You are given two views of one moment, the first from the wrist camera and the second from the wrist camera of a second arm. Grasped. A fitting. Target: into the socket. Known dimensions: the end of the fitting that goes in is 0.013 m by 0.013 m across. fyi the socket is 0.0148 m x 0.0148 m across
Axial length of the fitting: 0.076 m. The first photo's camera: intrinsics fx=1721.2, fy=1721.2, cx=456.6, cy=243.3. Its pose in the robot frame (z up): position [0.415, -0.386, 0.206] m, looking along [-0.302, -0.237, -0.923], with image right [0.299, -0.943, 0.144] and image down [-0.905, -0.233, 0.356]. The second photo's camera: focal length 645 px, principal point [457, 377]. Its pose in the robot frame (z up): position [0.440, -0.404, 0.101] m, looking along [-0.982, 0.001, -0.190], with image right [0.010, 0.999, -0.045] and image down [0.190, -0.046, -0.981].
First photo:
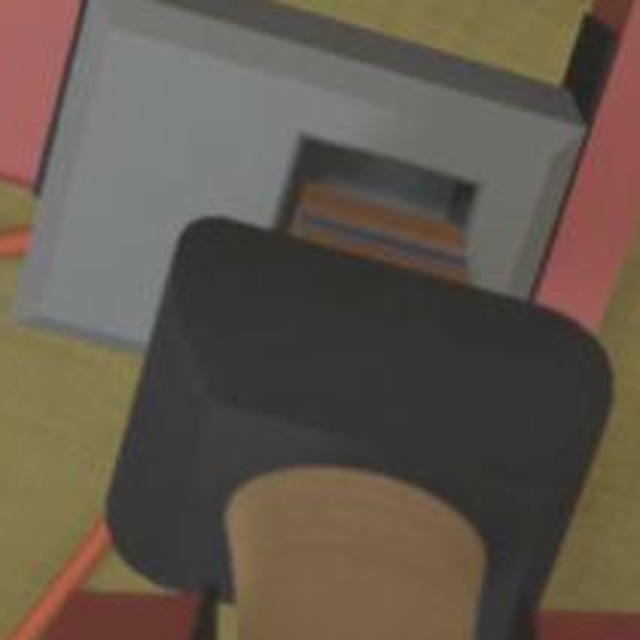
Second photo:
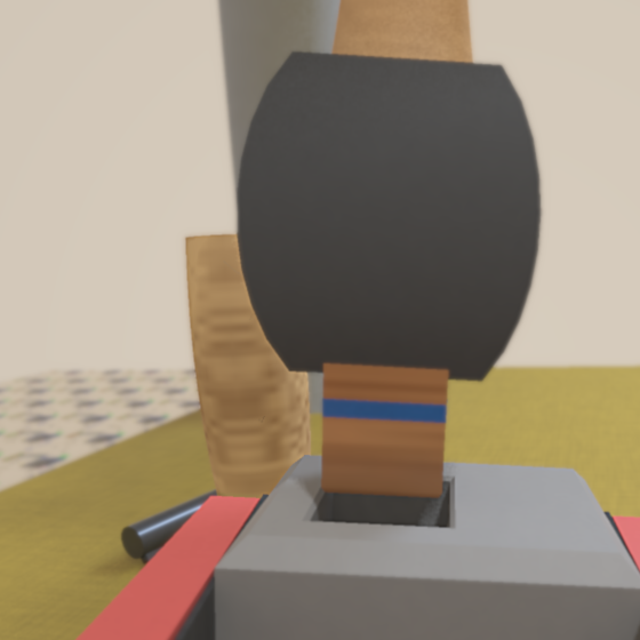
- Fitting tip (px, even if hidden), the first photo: [360, 274]
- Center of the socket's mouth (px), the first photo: [365, 246]
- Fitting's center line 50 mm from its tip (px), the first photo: [356, 593]
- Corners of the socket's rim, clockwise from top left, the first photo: [303, 138], [478, 188], [425, 349], [254, 303]
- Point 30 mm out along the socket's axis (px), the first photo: [364, 397]
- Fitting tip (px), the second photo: [387, 475]
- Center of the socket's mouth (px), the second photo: [386, 496]
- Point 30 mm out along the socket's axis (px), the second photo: [396, 230]
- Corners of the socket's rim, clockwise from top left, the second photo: [333, 471], [450, 477], [450, 526], [308, 519]
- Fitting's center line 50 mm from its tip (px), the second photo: [404, 13]
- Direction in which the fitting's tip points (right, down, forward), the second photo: [-0.06, 0.98, 0.19]
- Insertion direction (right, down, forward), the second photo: [-0.06, 0.98, 0.19]
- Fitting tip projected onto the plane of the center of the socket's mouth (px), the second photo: [386, 490]
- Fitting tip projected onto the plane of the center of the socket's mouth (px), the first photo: [360, 267]
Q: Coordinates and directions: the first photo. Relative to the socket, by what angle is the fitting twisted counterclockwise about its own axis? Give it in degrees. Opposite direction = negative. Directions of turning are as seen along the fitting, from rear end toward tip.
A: 0
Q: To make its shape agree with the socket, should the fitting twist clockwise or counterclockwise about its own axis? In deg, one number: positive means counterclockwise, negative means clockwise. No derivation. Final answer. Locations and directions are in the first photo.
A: 0
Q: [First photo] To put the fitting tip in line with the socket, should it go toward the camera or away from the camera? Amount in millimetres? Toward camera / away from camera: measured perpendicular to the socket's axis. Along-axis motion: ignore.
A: Toward, 2 mm
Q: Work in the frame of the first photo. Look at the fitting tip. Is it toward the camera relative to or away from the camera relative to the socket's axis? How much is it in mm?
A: Away, 2 mm
